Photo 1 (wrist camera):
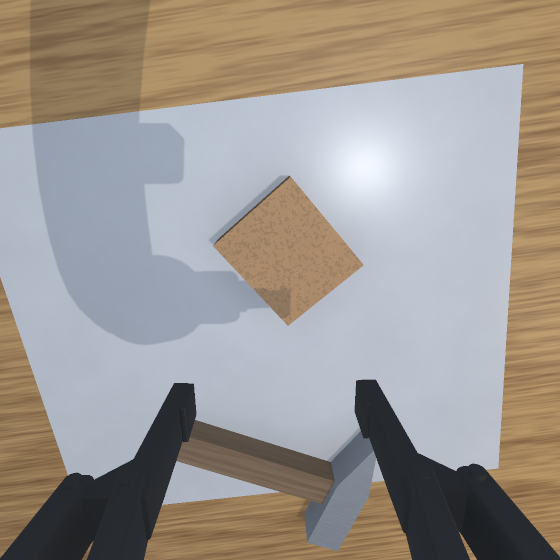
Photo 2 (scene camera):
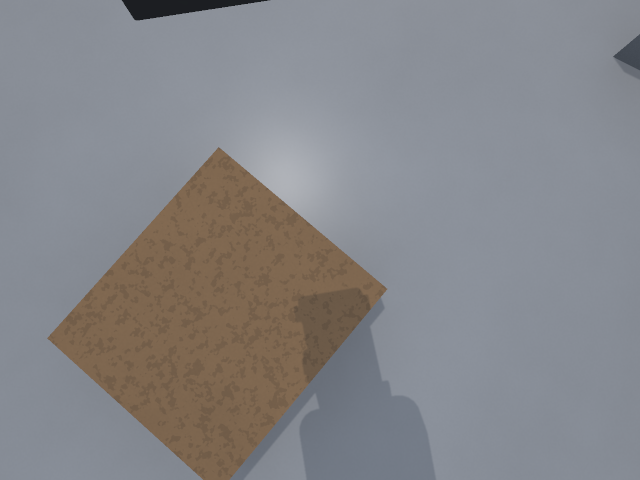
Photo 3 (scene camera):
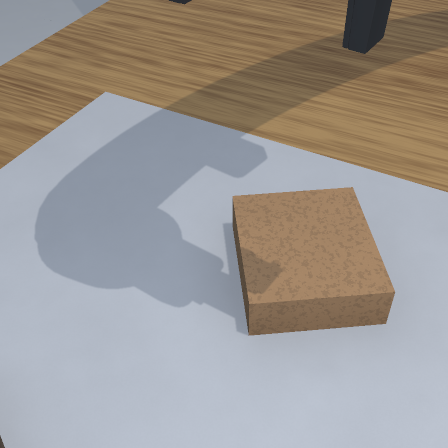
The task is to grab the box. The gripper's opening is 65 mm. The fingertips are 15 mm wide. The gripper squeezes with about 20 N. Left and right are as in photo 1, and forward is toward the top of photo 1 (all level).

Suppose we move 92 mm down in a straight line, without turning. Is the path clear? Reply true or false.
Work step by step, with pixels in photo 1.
Path of the gripper's tip: (275, 397) to (274, 313)
Height above the table: 155 mm to 63 mm
Nothing is in the way.
Answer: true
